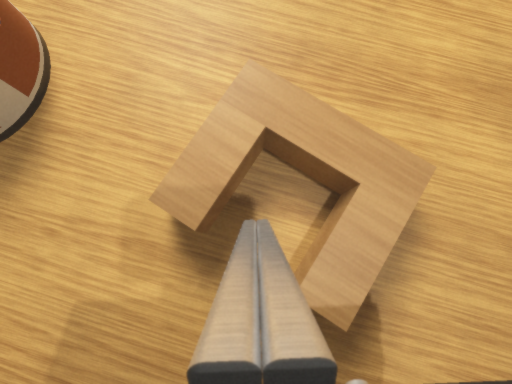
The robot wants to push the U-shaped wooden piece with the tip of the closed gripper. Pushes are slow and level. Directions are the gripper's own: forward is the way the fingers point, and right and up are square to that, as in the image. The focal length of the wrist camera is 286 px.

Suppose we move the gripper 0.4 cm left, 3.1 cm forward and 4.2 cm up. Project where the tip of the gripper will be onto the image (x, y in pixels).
(242, 121)

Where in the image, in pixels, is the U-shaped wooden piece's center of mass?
(296, 178)

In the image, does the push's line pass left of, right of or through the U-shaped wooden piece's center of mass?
Left of it

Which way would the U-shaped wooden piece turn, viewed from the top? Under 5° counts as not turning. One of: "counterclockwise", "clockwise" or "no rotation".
clockwise
